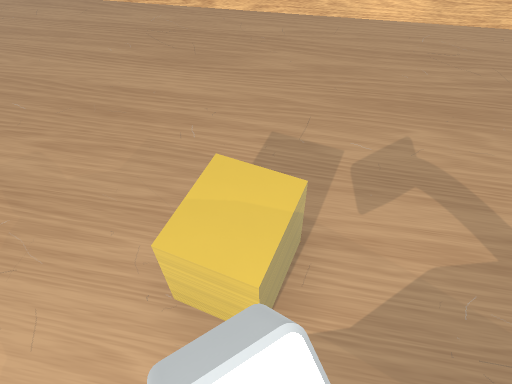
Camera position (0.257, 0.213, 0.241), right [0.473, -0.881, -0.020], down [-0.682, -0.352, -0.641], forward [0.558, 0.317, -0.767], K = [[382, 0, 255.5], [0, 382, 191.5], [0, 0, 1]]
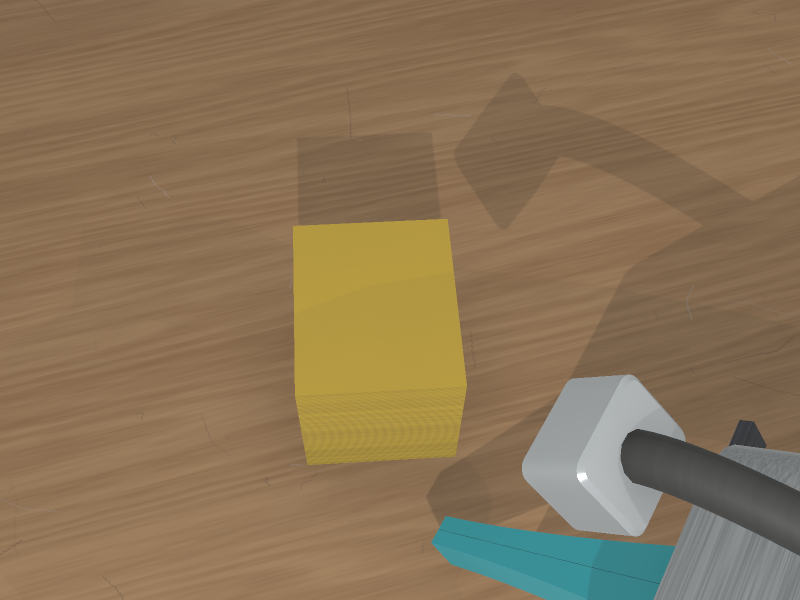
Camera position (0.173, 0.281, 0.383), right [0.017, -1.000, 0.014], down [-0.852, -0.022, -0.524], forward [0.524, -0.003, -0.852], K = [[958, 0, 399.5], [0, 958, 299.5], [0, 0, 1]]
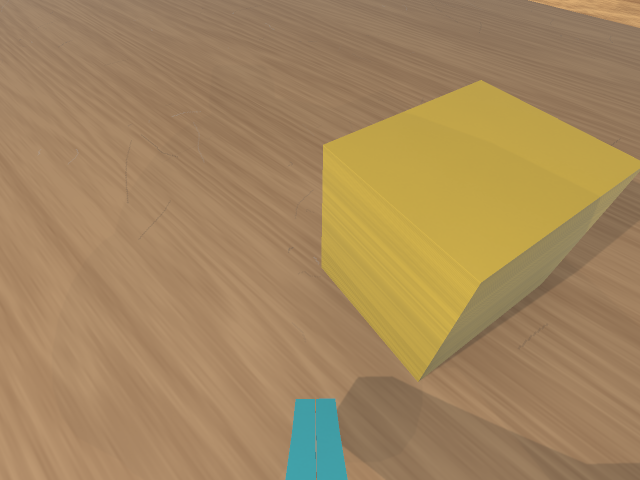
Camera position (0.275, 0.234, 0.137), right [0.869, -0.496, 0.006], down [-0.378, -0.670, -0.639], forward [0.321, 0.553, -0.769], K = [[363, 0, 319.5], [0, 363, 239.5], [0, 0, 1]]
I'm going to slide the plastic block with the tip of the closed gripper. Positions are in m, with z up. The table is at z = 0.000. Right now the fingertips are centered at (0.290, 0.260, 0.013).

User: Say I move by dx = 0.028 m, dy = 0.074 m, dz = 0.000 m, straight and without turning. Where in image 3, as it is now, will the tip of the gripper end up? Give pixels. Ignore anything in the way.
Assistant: (289, 230)

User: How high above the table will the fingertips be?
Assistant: 0.013 m

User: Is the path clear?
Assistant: Yes
